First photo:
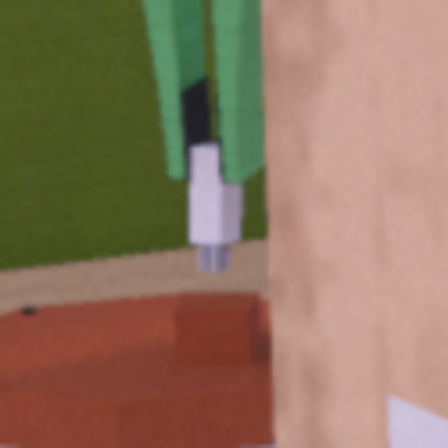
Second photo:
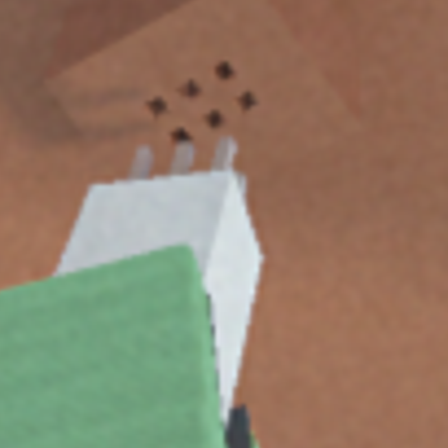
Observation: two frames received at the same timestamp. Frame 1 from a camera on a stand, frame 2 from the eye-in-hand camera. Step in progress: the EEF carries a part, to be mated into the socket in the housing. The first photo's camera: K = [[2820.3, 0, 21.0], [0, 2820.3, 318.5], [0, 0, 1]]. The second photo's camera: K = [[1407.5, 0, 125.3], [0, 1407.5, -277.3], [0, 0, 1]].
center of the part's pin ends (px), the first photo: [213, 270]
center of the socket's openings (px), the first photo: [217, 301]
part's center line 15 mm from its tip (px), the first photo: [215, 207]
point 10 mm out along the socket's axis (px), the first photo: [215, 260]
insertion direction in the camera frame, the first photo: [0.05, 0.98, 0.21]
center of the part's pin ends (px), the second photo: [192, 166]
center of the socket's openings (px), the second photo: [201, 105]
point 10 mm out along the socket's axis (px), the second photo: [191, 178]
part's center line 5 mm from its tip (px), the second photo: [180, 205]
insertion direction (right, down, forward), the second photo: [0.13, -0.32, 0.94]
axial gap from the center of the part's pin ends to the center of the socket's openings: 7 mm
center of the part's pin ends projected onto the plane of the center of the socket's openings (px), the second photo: [199, 113]
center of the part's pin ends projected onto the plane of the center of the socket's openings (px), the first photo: [215, 300]

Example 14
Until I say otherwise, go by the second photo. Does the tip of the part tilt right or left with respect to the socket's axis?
right

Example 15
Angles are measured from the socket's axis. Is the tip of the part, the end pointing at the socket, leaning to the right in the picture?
Yes

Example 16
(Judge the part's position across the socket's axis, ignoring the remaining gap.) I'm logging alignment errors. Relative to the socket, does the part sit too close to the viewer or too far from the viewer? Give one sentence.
It sits too far from the viewer.

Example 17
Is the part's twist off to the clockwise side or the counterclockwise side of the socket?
clockwise

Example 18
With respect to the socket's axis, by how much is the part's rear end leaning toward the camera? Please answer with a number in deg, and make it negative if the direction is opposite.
-1

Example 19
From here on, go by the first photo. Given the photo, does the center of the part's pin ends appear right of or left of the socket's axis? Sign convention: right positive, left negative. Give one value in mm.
0
